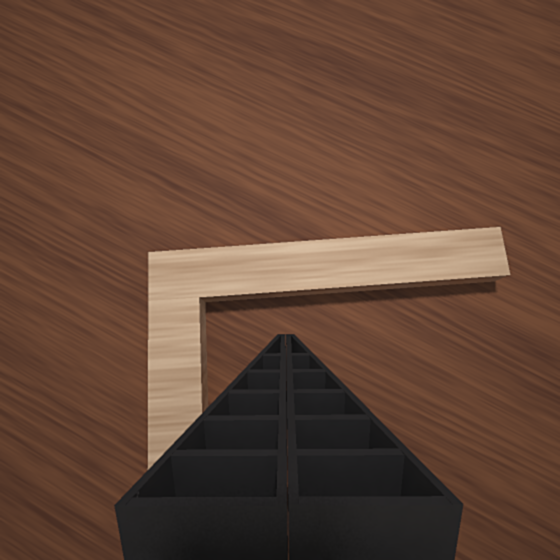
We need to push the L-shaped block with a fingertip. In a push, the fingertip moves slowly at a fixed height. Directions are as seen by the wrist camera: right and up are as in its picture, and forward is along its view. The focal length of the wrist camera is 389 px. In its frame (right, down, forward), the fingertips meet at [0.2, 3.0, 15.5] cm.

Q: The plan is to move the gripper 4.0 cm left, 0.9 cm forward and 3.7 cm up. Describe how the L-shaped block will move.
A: It slides, and turns clockwise by about 15° (seen from above).

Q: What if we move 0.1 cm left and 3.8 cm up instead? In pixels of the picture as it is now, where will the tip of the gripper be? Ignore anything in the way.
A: [284, 259]

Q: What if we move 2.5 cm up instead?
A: [286, 292]
